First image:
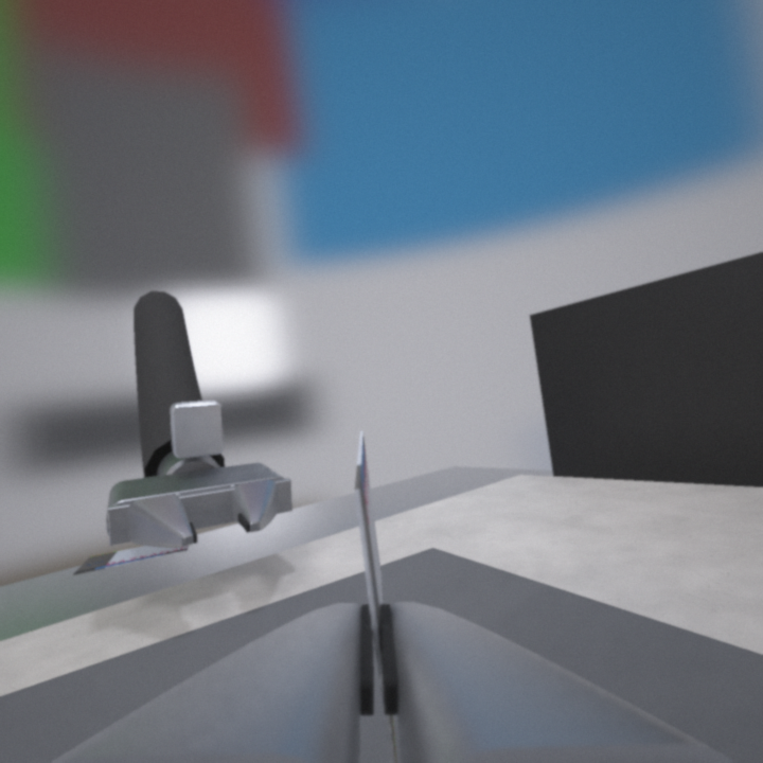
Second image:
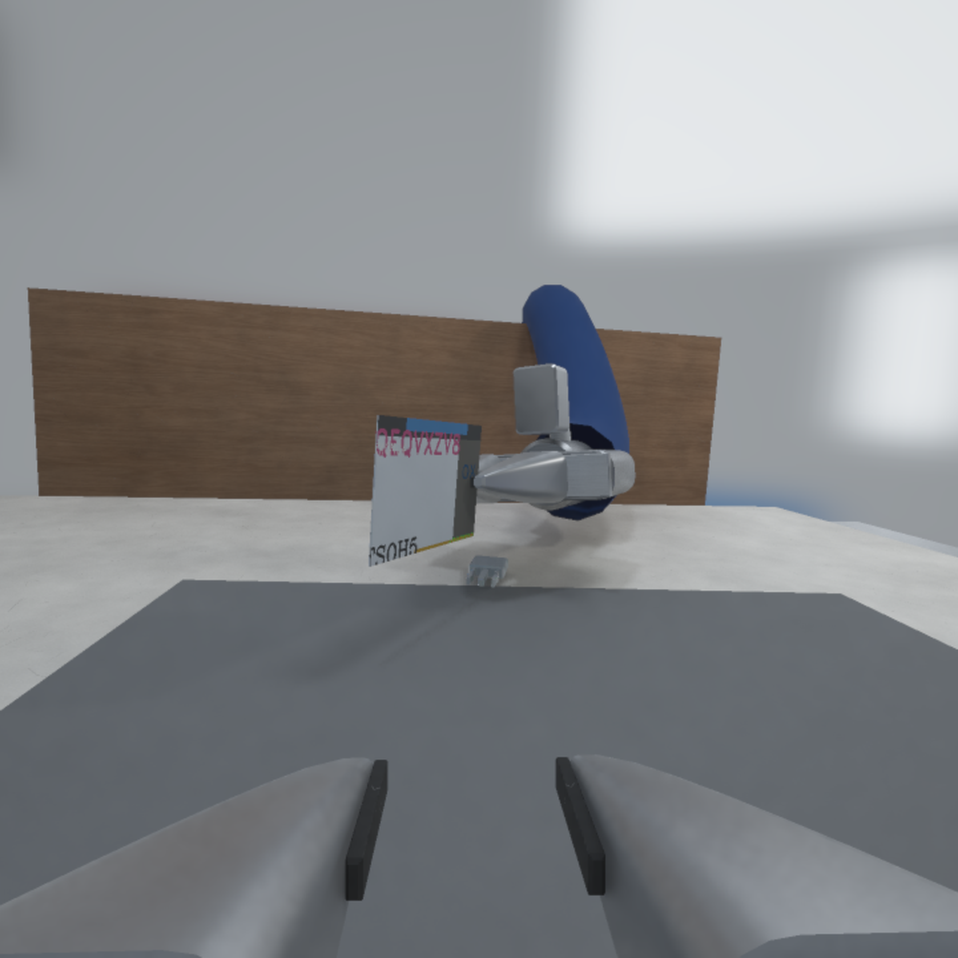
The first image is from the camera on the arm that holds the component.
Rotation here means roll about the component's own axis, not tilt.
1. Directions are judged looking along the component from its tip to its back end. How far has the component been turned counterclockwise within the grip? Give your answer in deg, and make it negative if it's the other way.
-8
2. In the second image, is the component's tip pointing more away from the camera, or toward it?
toward
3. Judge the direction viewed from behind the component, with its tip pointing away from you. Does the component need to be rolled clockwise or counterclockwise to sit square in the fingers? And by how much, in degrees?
8 deg clockwise
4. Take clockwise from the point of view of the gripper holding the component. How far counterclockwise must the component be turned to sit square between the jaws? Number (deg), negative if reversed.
-8
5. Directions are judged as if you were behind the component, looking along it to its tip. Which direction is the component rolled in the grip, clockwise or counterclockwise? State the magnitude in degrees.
8 deg counterclockwise
